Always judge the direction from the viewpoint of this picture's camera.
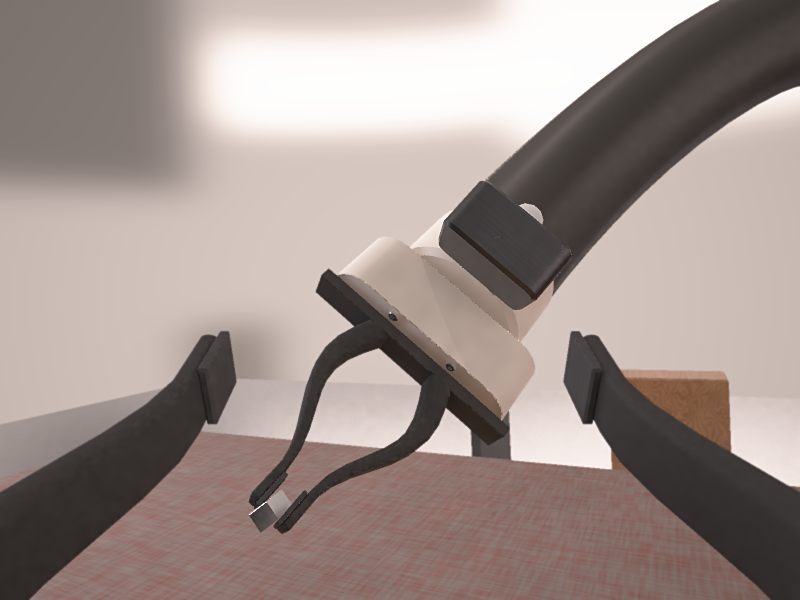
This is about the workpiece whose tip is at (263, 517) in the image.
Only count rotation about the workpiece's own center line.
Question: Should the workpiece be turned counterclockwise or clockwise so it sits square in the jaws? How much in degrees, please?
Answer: Counterclockwise, 12°
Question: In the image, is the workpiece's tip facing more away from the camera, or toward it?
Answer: Toward
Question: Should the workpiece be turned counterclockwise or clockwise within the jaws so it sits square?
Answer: Counterclockwise
